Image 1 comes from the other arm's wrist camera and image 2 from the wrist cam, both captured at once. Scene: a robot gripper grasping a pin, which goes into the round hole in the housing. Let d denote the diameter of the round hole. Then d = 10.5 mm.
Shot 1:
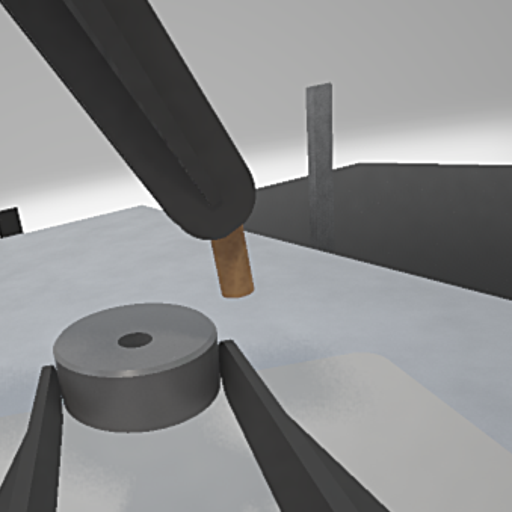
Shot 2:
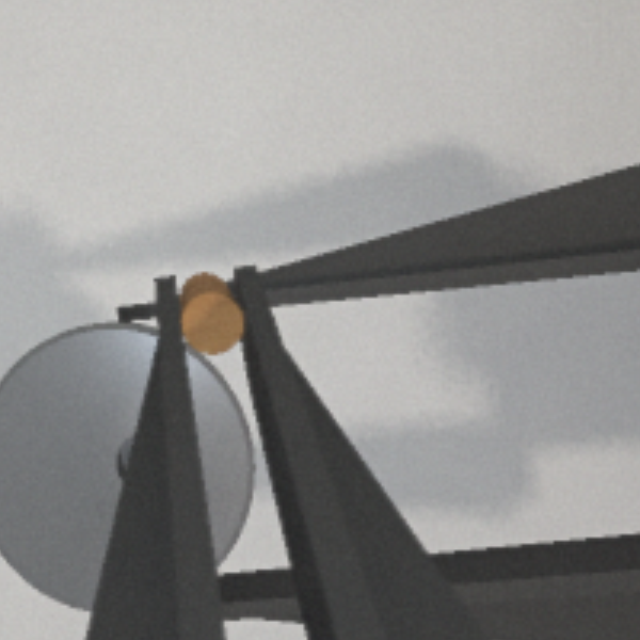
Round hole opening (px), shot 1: [134, 340]
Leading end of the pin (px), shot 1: [237, 291]
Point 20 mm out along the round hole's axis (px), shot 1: [126, 275]
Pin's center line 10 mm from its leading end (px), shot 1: [230, 255]
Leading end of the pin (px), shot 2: [204, 297]
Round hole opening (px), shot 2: [145, 462]
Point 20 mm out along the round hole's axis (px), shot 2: [141, 481]
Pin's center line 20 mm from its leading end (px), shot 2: [209, 313]
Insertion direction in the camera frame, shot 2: [0.06, 0.14, 0.99]
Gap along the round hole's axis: 15.4 mm
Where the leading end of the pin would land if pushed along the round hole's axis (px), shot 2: [202, 299]
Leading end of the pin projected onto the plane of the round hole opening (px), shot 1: [240, 345]
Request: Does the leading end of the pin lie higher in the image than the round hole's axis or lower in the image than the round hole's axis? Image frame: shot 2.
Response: Higher
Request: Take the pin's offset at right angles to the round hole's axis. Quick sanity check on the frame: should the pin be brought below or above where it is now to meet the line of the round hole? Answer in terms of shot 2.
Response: Below
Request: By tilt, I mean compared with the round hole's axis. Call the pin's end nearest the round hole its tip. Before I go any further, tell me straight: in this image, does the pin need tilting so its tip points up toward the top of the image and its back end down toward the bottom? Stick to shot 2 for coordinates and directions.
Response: No
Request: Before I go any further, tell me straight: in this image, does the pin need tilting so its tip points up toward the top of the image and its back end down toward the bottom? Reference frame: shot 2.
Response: No
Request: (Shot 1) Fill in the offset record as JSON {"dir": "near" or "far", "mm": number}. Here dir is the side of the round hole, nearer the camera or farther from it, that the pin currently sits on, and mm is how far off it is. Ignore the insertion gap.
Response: {"dir": "near", "mm": 8.9}
